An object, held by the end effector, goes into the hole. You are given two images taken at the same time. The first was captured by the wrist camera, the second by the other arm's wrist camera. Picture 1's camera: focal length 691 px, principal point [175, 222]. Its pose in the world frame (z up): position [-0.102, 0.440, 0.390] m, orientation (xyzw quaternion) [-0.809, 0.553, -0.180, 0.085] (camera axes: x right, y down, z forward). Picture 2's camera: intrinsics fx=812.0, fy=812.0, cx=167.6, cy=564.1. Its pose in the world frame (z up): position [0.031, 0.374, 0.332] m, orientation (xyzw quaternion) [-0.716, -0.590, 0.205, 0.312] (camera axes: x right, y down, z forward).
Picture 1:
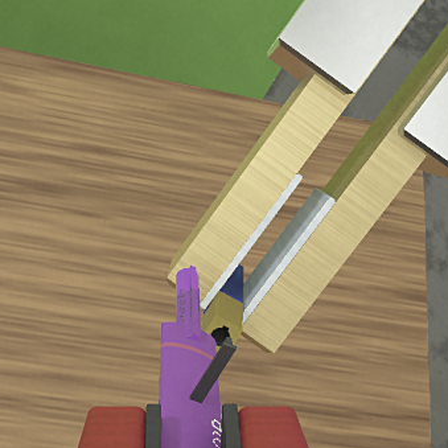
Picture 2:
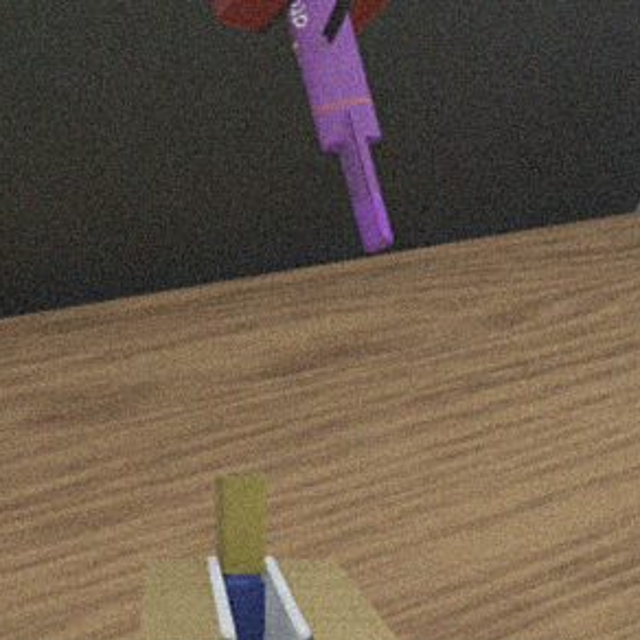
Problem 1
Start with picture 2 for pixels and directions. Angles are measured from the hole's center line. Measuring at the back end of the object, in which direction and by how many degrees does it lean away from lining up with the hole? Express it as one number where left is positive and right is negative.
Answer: +15°
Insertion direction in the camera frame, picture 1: [0.10, -0.24, 0.97]
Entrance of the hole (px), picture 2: [240, 475]

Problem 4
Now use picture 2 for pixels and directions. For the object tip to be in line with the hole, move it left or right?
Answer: Left

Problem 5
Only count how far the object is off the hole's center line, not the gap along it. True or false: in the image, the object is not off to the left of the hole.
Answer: True
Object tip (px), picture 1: [187, 277]

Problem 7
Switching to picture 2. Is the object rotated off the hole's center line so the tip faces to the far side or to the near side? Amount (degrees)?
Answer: 8° to the near side

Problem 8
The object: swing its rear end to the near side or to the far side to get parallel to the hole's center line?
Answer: Near side
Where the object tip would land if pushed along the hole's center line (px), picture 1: [200, 229]

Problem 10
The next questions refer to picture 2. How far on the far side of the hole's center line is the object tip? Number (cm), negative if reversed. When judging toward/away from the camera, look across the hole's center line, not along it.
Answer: -1.37

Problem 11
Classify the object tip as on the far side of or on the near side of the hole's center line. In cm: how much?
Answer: 1.37 cm to the near side
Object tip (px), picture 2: [379, 245]
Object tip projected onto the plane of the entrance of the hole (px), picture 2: [372, 478]
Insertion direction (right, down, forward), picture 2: [0.01, 0.99, 0.15]
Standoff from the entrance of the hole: 3.11 cm
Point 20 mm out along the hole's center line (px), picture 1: [216, 380]

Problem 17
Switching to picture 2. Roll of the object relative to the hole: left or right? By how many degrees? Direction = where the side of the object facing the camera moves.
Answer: 3° right
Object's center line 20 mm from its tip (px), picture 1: [189, 360]
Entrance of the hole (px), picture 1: [220, 337]
